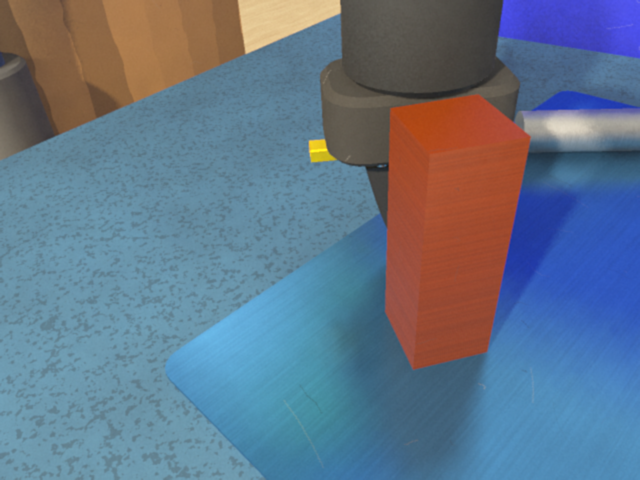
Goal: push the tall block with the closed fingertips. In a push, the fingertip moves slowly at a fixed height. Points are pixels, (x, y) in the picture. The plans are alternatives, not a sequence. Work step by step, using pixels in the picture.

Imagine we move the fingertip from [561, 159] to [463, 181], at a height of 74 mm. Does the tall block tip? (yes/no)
Center of mass: [443, 241]
The push is 74 mm up, and the edge of the base is 16 mm past the center of mass.
Tipping takes table friction over about 0.2, and most tables have more.
Answer: yes

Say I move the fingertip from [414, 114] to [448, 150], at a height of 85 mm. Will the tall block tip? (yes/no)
Center of mass: [443, 241]
The push is 85 mm up, and the edge of the base is 17 mm past the center of mass.
Tipping takes table friction over about 0.2, and most tables have more.
Answer: yes
